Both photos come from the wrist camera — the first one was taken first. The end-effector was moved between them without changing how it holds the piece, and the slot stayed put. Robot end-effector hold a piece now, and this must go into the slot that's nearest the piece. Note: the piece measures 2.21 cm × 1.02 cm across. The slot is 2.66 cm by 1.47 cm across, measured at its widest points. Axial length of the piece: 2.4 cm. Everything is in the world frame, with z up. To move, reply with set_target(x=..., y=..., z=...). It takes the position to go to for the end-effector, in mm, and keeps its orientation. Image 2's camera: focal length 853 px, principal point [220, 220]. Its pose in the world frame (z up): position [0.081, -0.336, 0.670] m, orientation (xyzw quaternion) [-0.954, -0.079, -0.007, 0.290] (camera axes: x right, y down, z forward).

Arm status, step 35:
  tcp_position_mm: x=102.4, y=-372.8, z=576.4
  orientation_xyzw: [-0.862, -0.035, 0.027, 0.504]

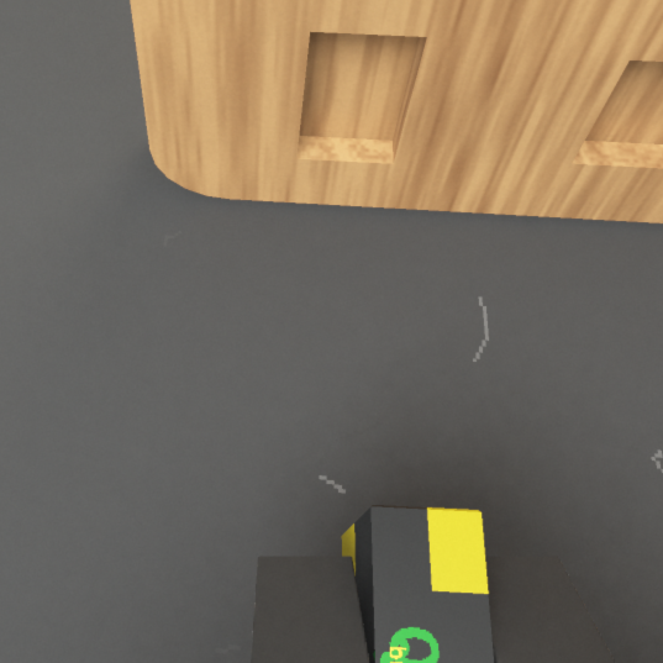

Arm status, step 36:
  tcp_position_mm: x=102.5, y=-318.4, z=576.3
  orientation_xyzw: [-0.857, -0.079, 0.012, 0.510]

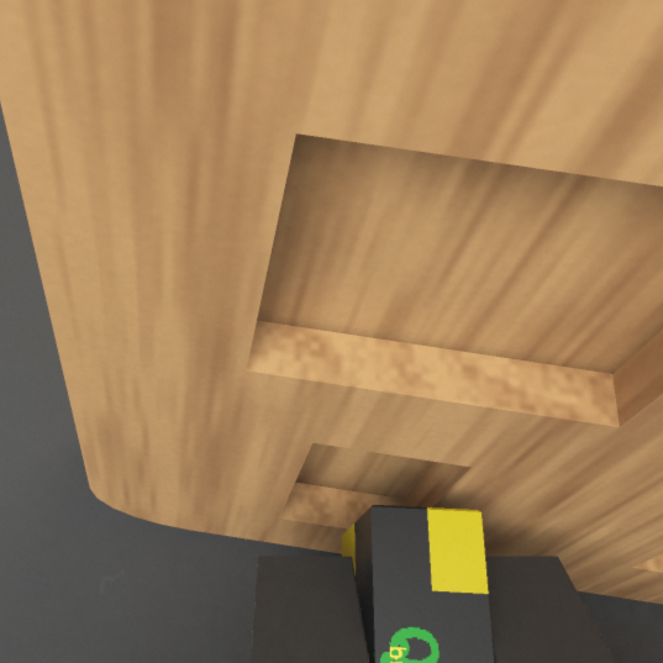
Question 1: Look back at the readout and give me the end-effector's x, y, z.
x=102.5, y=-318.4, z=576.3

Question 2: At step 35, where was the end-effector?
x=102.4, y=-372.8, z=576.4

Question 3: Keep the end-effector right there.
set_target(x=102.5, y=-318.4, z=576.3)
